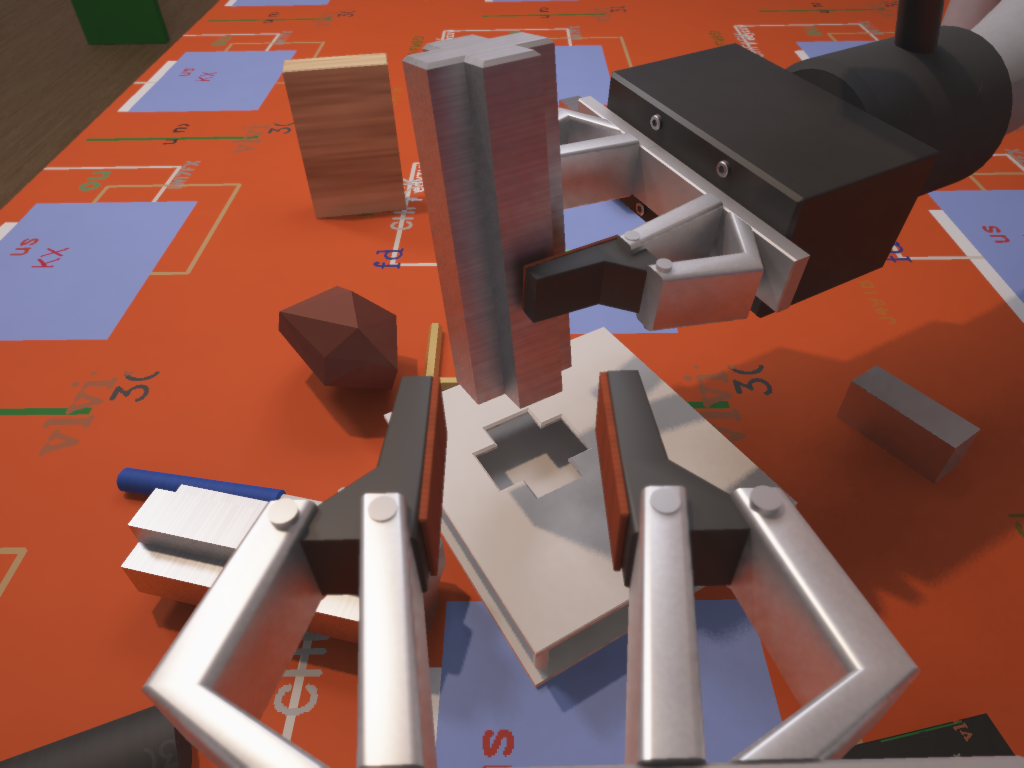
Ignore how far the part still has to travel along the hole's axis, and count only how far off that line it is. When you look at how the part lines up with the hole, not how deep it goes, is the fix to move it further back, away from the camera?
Yes
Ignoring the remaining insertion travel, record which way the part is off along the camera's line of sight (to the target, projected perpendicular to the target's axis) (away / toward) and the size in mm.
Toward, 6.1 mm
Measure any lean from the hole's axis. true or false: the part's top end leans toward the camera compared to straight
false
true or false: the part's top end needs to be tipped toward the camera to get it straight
true
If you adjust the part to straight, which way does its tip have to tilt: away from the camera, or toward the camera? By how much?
Away from the camera, 7 degrees
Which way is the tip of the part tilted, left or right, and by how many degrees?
Right, 4 degrees
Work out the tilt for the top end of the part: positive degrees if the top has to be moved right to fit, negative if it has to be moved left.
+4°
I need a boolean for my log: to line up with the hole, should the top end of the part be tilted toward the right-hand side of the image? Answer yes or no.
yes
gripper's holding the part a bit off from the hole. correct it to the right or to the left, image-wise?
to the right
